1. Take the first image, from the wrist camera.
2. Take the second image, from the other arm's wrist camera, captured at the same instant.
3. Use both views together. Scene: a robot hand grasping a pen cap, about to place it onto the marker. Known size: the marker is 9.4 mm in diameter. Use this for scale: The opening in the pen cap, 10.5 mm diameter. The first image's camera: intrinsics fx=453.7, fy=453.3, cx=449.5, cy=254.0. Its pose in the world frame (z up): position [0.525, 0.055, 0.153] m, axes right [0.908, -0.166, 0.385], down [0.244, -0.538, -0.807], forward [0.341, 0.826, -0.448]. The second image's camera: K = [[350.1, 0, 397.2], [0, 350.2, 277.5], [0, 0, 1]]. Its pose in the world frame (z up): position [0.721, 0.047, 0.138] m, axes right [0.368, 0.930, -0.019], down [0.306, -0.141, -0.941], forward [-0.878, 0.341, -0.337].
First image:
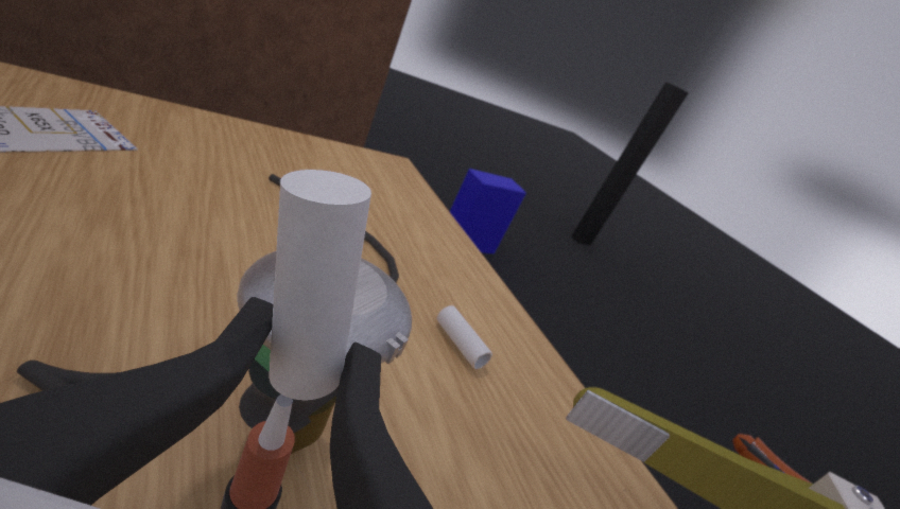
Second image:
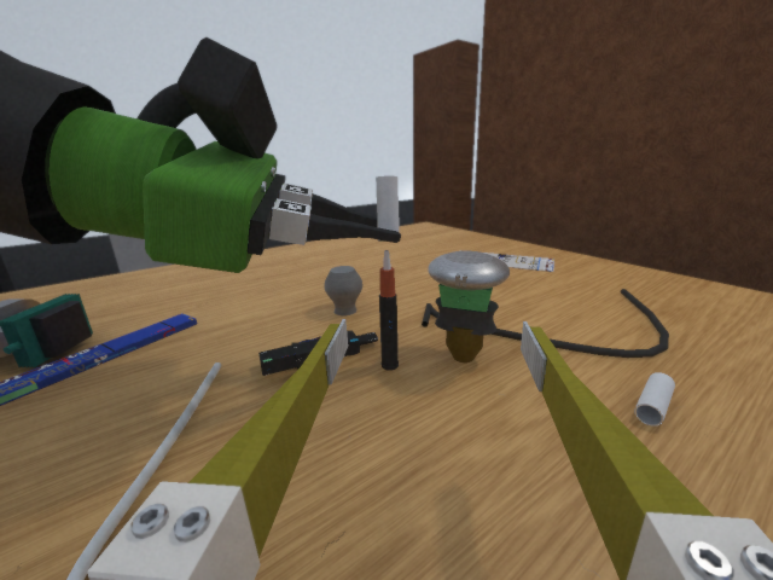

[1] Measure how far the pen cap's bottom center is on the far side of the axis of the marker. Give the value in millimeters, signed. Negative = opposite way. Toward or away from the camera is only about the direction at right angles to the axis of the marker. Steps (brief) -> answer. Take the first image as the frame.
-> The first image: bottom at [306, 374], marker at [284, 400]
The second image: bottom at [388, 241], marker at [386, 250]
Let g be the gap along the axis, d the offset away from the first image's camera, and s the offset to the right in the first image
s ≈ 2.1 mm
In the first image it looks 4.9 mm out along the axis: 0.65 g + 0.76 d - 0.01 s = 4.9
In the second image it looks 5.6 mm out along the axis: 0.96 g + 0.05 d - 0.26 s = 5.6
Solving: g = 6.3 mm, d = 1.0 mm
=> +1.0
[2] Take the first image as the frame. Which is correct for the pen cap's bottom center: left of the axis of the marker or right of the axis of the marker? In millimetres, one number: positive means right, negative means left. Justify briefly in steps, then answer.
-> Bottom at [306, 374], marker at [284, 400]
Gap along the axis ≈ 6.3 mm
Pushed straight on, it lands at [298, 398]
Its miss has a component of 12.1 px right
Scale that way ≈ 5.71 px/mm
Offset = 12.1 / 5.71 = 2.1 mm
=> +2.1
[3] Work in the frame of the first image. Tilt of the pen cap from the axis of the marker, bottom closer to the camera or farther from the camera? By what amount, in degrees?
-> closer, 2 degrees
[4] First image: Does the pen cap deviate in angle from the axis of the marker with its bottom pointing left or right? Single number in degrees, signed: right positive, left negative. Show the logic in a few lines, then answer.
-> Bottom at [306, 374]
30 mm back along its center line: [323, 222]
If it were straight, that would be at [356, 233]
The difference has a component of 35.3 px left
At about 7.06 px/mm, that's 35.3 / 7.06 = 5.0 mm
Its rear end leans asin(5.0 / 30) = 10° that way, so its bottom points right
=> +10
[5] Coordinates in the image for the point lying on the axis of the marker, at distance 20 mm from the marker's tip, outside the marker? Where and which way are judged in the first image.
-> [312, 317]
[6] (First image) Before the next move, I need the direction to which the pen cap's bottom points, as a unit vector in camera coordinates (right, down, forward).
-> [-0.22, 0.86, 0.45]
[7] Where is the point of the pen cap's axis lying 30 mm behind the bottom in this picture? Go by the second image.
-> [387, 187]
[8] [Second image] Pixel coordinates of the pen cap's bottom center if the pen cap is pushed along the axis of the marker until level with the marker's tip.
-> [389, 251]
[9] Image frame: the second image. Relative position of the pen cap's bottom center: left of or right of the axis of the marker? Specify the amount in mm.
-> right, 1.6 mm
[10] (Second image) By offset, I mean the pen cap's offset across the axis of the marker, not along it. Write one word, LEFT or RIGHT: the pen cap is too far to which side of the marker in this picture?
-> RIGHT
